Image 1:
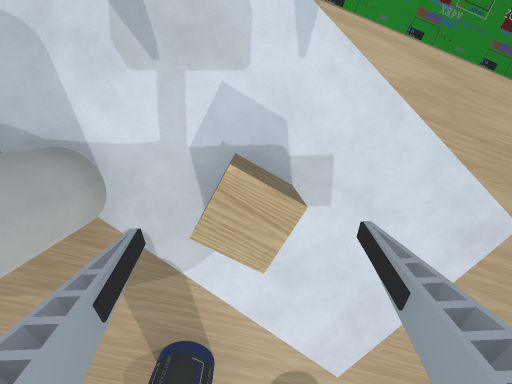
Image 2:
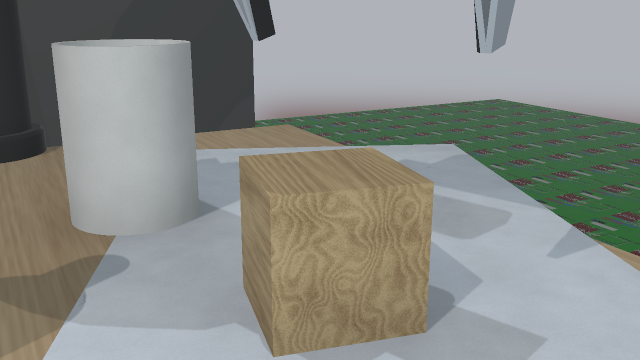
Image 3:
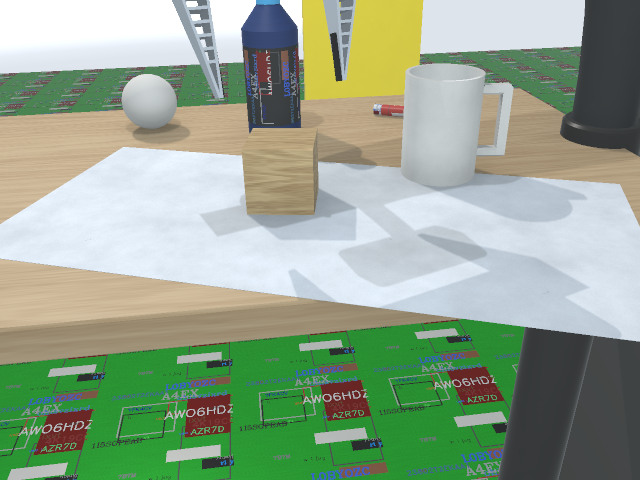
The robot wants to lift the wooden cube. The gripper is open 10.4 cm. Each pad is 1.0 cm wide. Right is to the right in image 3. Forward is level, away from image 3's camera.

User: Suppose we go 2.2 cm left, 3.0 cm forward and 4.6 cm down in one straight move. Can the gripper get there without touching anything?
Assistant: Yes.
